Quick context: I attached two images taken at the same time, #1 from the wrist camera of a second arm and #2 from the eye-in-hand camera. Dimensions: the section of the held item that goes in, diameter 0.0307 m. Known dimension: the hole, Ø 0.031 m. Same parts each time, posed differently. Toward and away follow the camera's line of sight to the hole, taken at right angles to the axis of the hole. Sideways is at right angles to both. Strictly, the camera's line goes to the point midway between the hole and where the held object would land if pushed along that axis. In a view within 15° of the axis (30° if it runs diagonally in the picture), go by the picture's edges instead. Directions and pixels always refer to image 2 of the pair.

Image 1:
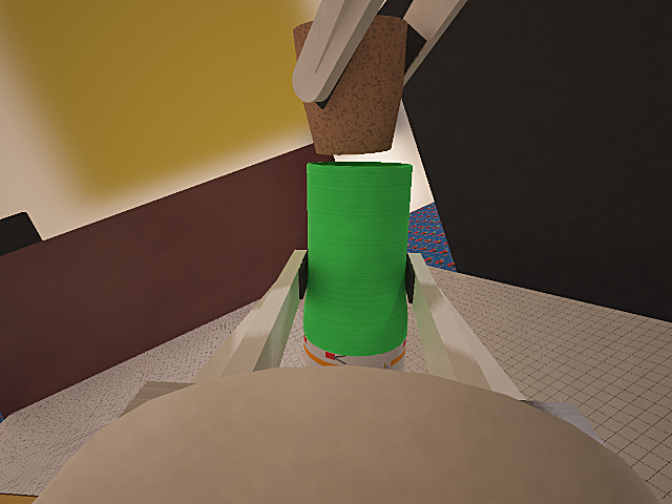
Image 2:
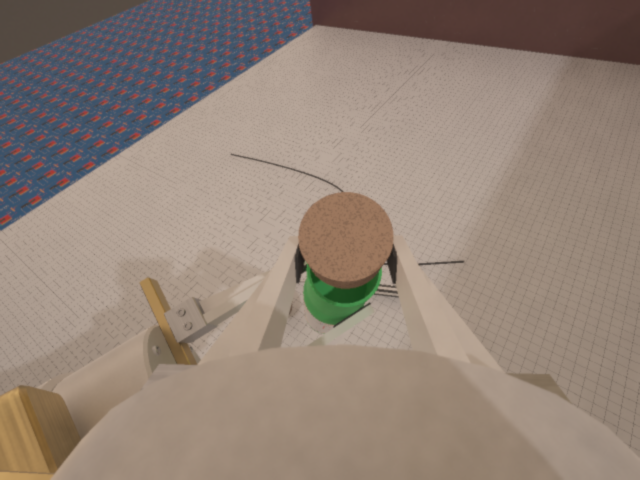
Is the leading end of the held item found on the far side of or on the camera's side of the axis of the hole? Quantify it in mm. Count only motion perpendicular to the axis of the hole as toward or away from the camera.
2.2 mm to the far side
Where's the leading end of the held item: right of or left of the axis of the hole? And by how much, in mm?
0.9 mm left
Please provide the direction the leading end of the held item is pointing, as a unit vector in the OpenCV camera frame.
[0.07, 0.33, 0.94]

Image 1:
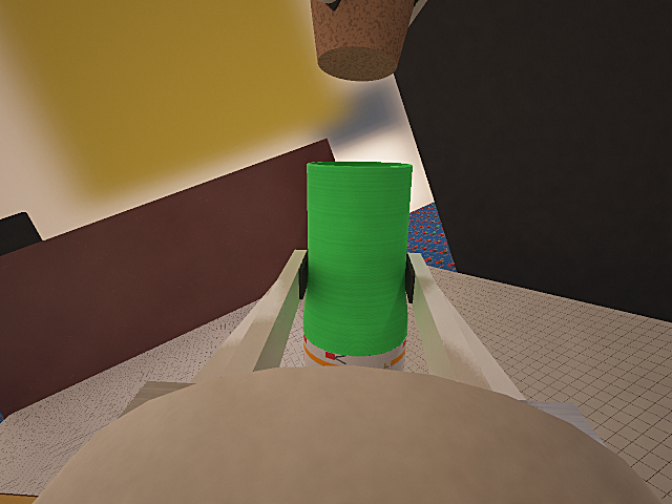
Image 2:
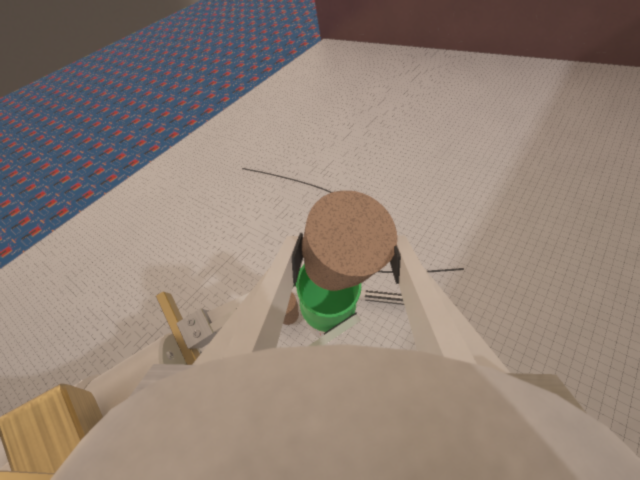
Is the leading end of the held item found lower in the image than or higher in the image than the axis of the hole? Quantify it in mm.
2.4 mm higher
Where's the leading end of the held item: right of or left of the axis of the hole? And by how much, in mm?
1.1 mm right
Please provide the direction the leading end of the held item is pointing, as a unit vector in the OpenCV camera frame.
[-0.18, 0.40, 0.90]

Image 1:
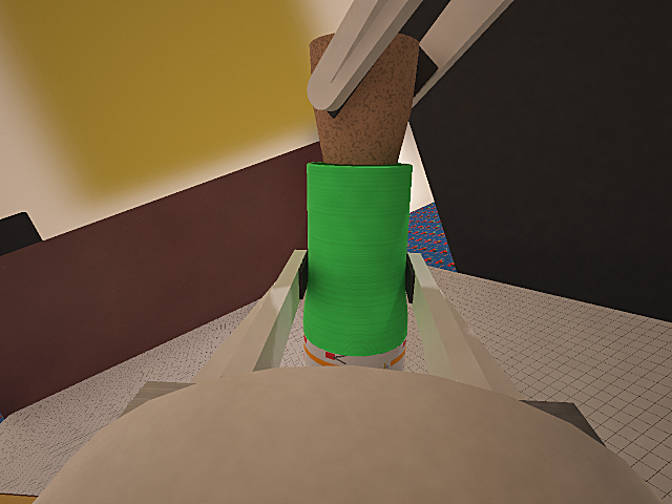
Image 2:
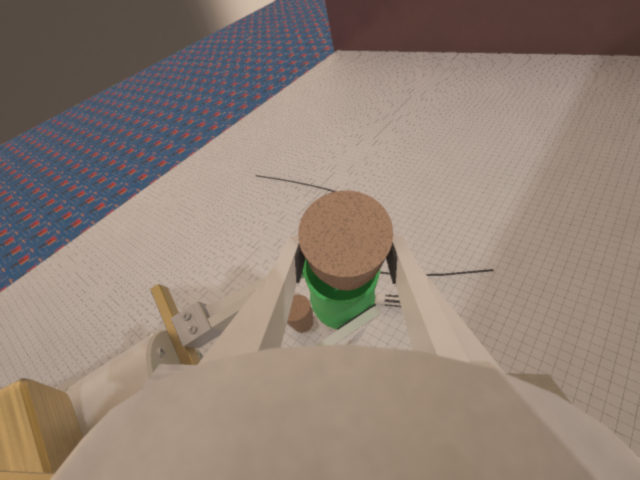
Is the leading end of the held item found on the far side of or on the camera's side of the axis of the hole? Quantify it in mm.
0.9 mm to the far side
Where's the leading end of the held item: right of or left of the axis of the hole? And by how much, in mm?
2.0 mm right
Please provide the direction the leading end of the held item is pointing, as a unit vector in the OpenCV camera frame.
[0.08, 0.39, 0.92]

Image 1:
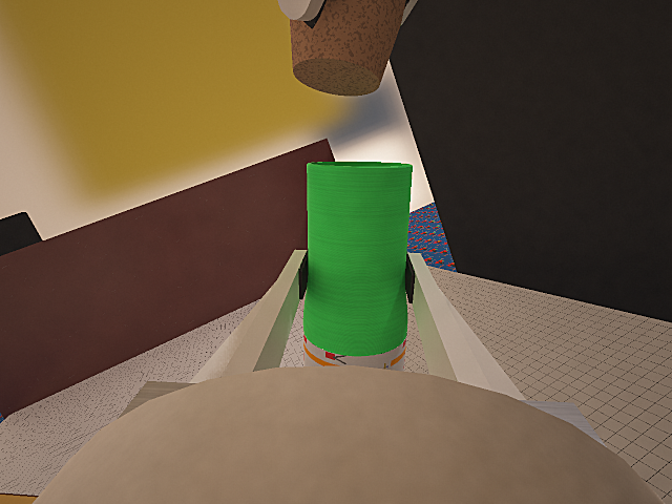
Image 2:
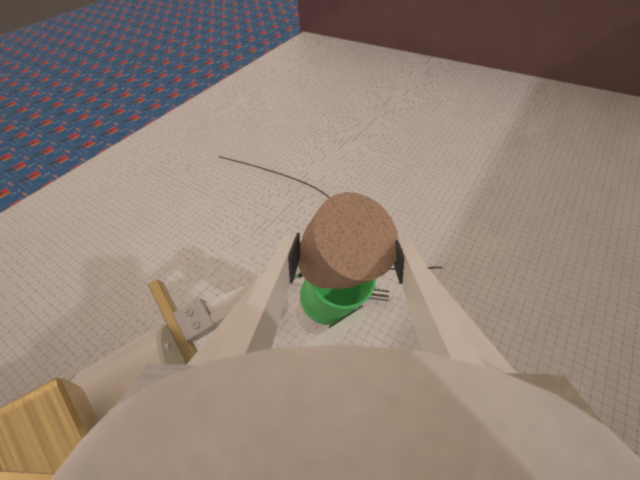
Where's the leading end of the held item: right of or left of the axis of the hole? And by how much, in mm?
11.1 mm left
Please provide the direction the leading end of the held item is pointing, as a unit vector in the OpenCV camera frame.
[-0.34, 0.33, 0.88]

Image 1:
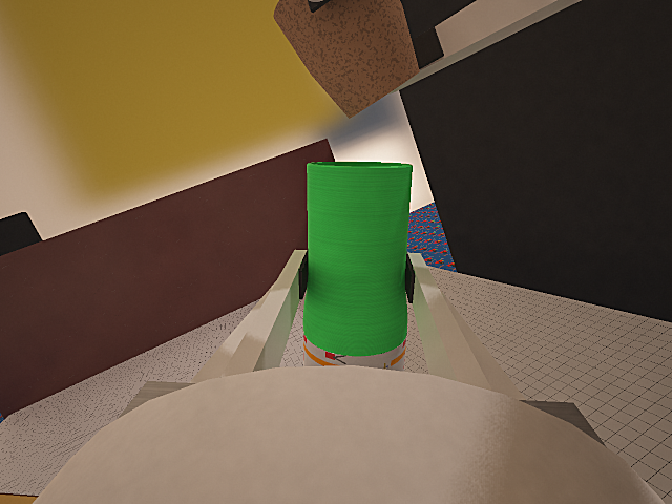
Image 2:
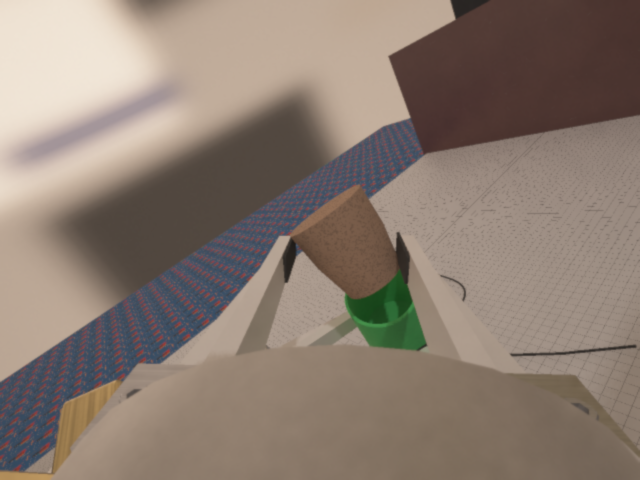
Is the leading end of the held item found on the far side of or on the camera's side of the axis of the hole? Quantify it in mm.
6.7 mm to the camera's side
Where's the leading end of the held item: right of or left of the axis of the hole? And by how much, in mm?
0.3 mm right
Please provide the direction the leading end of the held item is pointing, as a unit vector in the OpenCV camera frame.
[0.59, 0.79, 0.18]

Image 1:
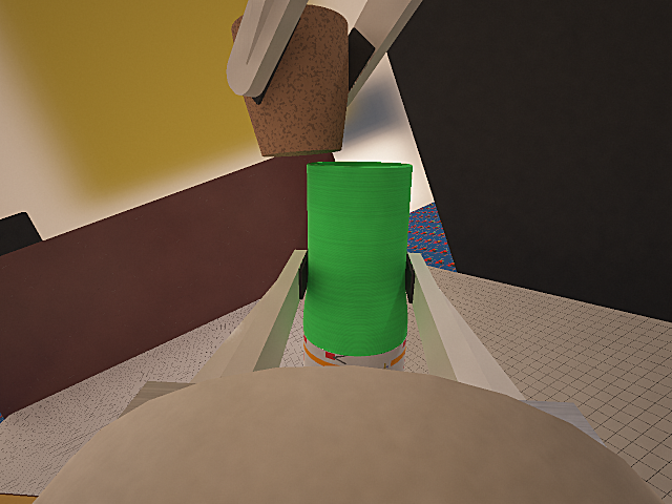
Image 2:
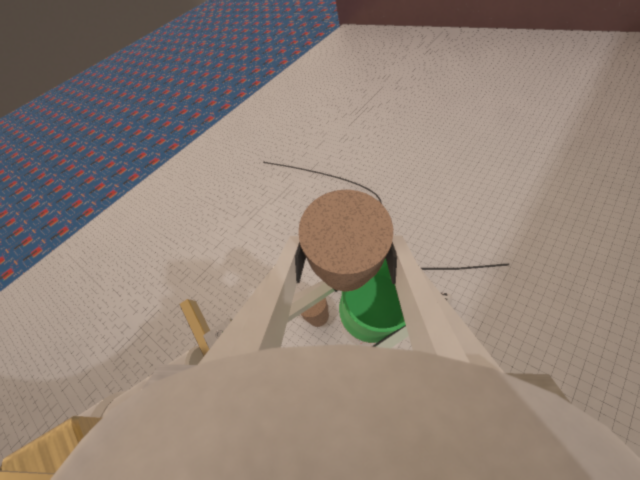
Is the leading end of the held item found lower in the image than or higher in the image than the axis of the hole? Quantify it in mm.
11.2 mm higher
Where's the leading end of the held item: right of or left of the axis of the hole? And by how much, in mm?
14.9 mm left
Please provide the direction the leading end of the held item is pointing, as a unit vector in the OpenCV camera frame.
[0.07, 0.43, 0.90]
